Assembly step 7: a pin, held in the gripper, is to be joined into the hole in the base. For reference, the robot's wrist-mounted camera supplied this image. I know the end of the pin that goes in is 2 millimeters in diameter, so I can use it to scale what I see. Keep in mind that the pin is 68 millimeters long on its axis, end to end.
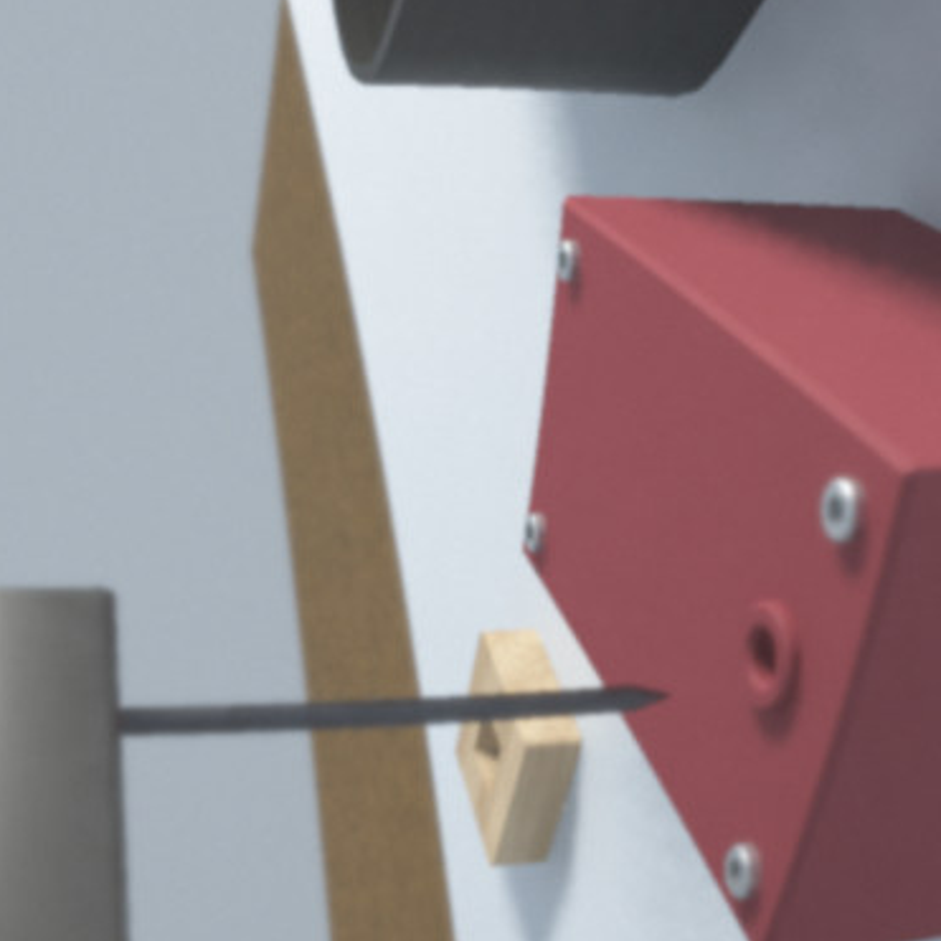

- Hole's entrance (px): (760, 657)
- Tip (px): (669, 695)
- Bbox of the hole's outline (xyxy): [748, 629, 773, 684]
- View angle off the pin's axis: 65.5 degrees
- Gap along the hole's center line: 7.7 mm
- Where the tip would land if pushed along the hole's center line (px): (762, 687)

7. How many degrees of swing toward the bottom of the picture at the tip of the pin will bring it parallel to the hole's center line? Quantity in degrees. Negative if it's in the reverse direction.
0.0

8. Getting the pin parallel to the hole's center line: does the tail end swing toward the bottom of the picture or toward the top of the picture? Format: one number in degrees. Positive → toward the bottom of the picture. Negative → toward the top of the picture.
0.0

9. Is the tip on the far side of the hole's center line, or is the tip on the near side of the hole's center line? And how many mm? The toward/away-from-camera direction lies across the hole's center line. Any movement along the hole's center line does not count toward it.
Near side, 0.1 mm

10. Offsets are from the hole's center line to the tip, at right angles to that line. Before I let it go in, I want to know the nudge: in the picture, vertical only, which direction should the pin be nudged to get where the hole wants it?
Up

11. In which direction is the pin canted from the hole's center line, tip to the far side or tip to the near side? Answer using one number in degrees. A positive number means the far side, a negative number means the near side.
0.0
